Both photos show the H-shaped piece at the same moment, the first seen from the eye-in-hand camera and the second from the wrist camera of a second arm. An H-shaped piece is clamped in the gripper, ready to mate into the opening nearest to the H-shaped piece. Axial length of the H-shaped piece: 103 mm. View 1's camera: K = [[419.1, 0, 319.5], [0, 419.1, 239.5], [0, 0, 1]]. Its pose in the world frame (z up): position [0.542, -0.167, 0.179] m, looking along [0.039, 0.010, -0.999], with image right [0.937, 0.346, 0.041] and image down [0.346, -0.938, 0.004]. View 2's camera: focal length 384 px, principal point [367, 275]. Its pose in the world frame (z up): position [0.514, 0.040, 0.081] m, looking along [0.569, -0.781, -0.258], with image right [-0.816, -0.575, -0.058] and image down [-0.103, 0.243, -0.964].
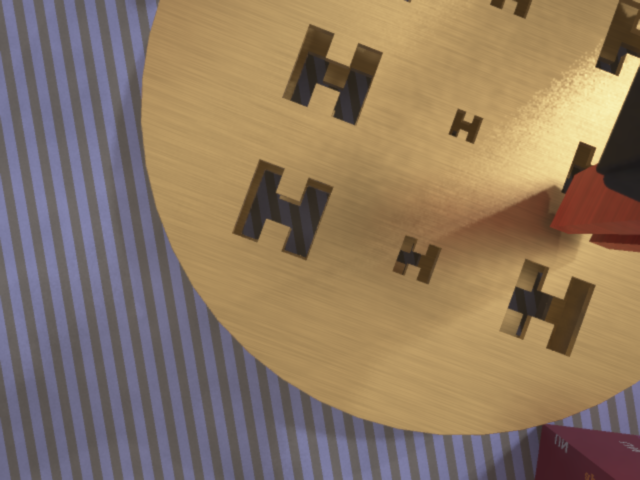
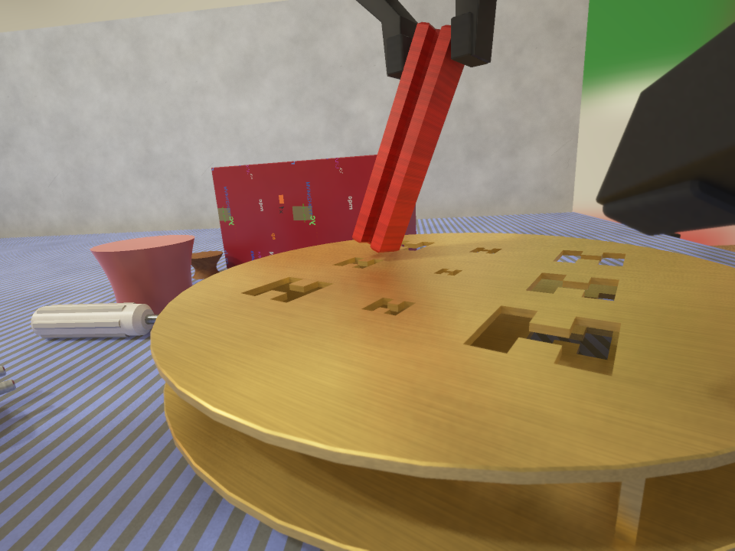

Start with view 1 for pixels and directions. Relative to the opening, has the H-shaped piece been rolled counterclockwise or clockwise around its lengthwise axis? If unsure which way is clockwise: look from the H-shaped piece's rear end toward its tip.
clockwise

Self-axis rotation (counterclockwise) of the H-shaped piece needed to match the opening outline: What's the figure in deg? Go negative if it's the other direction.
3

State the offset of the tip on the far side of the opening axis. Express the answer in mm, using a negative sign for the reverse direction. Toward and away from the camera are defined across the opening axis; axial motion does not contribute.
-7.8

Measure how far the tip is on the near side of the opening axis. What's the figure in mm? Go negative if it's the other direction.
7.8

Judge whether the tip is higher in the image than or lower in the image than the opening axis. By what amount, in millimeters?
lower, 11.7 mm

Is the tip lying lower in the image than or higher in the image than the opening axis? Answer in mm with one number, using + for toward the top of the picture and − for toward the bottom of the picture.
-11.7

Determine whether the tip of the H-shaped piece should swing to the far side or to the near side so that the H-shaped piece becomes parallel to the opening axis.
near side

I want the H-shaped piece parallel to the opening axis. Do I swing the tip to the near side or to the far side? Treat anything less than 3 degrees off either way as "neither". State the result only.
near side
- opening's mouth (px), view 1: [595, 176]
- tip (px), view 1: [590, 211]
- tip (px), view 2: [375, 245]
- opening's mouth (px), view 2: [358, 262]
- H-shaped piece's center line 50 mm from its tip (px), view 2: [406, 151]
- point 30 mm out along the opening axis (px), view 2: [354, 202]
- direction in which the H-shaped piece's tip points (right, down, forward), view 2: [-0.30, 0.90, 0.33]
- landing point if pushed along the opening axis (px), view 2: [375, 257]
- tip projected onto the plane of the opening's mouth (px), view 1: [578, 212]
